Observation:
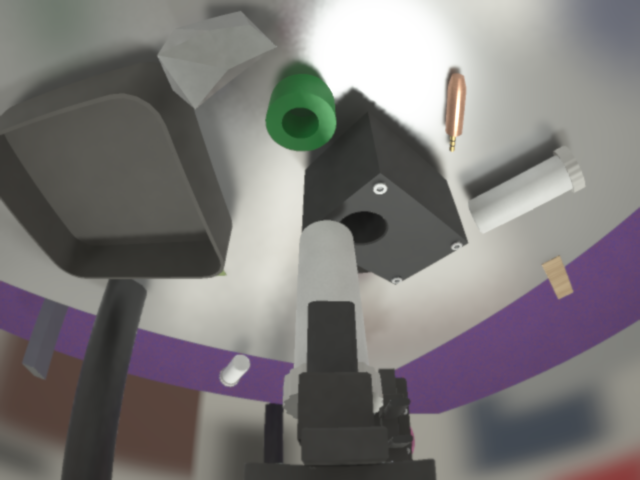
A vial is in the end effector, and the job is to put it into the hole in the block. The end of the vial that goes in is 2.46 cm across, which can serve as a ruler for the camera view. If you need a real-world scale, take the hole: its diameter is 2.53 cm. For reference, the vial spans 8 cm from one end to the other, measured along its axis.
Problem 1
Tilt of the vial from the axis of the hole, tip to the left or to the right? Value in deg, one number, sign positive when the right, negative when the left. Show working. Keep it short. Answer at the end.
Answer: Tip at (326, 240)
30 mm back along its center line: (328, 288)
If it were straight, that would be at (326, 297)
The difference has a component of 2.5 px to the right
At about 2.48 px/mm, that's 2.5 / 2.48 = 1.0 mm
Its rear end leans asin(1.0 / 30) = 2° that way, so its tip points to the left
Final answer: -2

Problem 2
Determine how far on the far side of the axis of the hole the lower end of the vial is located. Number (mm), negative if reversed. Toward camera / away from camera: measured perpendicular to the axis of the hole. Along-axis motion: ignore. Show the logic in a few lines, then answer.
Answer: Tip at (326, 240), hole at (362, 229)
Gap along the axis ≈ 15.5 mm
Pushed straight in, it lands at (325, 216)
Its miss has a component of 15.1 px nearer to the camera
Scale that way ≈ 1.34 px/mm
Offset = 15.1 / 1.34 = 11.3 mm
Final answer: -11.3

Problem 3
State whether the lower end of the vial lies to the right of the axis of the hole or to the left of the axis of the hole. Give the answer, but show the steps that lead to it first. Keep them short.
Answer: Tip at (326, 240), hole at (362, 229)
Gap along the axis ≈ 15.5 mm
Pushed straight in, it lands at (325, 216)
Its miss has a component of 35.8 px to the left
Scale that way ≈ 2.0 px/mm
Offset = 35.8 / 2.0 = 17.9 mm
Final answer: left

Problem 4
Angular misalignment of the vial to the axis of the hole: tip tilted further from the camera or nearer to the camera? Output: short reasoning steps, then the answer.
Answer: If it were straight, the vial would be seen about 51° from end-on
It's seen about 39° from end-on
Its rear end leans 51 - 39 = 12° nearer to the camera, so its tip points further from the camera
Final answer: further
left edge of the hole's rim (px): (337, 230)
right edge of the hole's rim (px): (386, 227)
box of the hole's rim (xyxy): [337, 212, 386, 244]
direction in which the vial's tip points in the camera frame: [-0.02, -0.63, 0.78]
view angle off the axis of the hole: 49°
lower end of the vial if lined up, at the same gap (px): (364, 253)
